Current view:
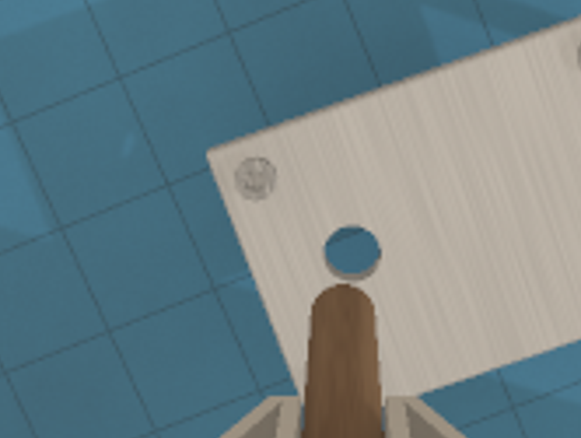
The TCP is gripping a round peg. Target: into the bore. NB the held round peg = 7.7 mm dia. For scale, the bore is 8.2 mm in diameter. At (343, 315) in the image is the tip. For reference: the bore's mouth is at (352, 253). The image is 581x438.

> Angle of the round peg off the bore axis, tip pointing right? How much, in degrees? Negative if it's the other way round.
0
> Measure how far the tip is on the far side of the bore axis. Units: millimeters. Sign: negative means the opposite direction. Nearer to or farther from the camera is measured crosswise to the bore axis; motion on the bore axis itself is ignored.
-0.5
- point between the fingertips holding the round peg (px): (343, 430)
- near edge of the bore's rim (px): (352, 225)
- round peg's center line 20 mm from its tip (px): (343, 377)
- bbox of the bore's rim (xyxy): [323, 225, 381, 281]
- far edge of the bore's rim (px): (352, 281)
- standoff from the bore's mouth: 28.0 mm
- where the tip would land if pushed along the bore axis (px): (343, 250)
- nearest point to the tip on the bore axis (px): (354, 318)
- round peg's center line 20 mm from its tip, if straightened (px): (343, 377)
